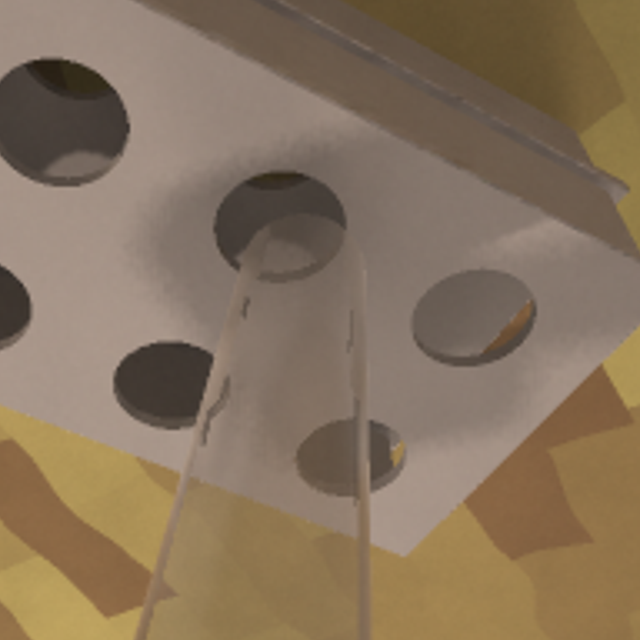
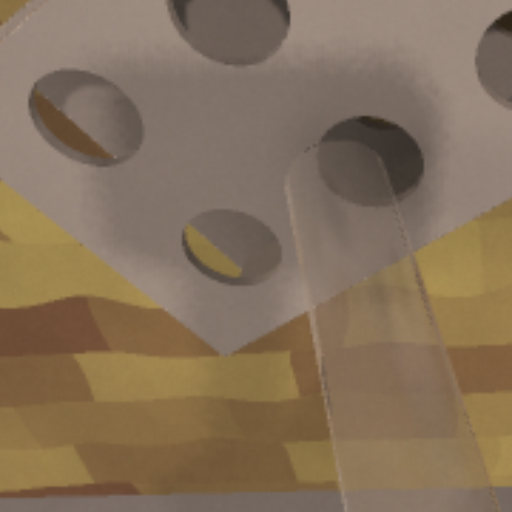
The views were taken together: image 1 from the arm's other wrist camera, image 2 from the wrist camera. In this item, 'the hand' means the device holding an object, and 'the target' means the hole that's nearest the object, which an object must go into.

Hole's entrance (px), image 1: (280, 229)
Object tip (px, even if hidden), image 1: (303, 270)
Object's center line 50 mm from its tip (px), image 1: (281, 439)
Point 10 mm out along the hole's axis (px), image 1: (282, 268)
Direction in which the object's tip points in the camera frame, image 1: [0.12, -0.42, 0.90]
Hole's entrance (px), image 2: (370, 163)
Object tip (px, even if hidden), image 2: (336, 180)
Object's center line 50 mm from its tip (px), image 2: (387, 378)
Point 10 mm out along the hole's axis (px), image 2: (364, 195)
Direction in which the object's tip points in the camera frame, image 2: [-0.25, -0.66, 0.71]
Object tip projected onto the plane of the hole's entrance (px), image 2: (339, 168)
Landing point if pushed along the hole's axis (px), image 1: (302, 255)

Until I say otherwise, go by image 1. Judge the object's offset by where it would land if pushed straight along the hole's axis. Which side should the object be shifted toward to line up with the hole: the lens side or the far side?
the lens side

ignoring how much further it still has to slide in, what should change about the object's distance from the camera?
make it closer

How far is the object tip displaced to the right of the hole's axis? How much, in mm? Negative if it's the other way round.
2.9

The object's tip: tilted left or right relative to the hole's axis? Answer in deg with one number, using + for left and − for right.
-5

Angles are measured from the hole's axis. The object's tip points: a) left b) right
b

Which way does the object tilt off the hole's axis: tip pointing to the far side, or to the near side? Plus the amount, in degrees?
Far side, 15°

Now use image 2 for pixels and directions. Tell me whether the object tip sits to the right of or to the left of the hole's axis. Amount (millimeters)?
Left, 5.3 mm

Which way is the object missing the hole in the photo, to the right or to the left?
It's missing it to the left.
